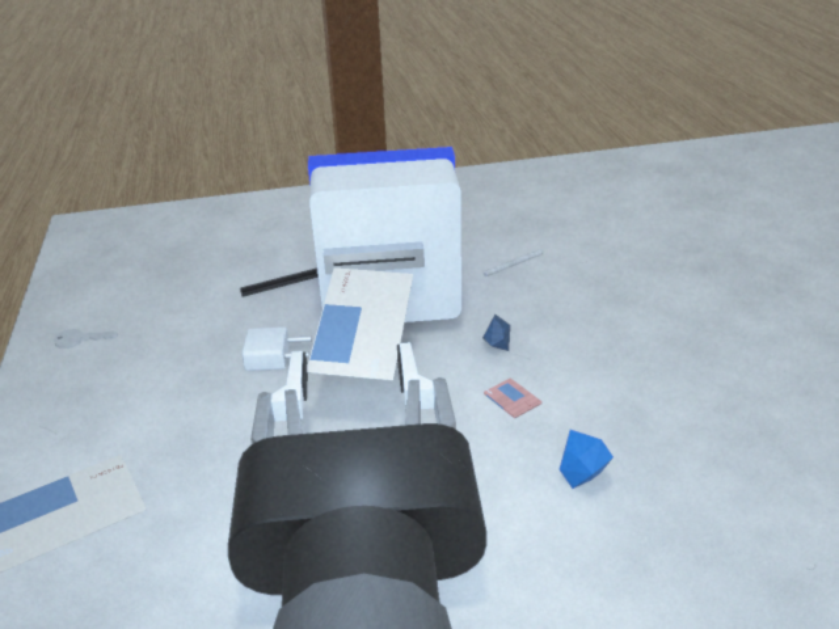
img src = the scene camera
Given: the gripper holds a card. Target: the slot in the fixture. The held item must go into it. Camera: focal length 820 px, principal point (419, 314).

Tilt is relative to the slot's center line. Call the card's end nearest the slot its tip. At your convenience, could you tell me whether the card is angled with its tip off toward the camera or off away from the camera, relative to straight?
Toward
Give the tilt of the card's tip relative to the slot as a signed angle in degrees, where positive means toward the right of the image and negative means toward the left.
+13°
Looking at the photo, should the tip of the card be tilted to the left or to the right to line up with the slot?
To the left.
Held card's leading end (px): (373, 271)
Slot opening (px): (374, 261)
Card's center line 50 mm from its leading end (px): (359, 329)
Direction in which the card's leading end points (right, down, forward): [0.14, -0.77, 0.62]
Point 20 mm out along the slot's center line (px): (375, 277)
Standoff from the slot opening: 8.1 mm
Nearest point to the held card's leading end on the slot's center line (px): (375, 267)
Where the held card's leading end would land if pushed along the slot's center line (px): (372, 264)
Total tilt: 22 degrees
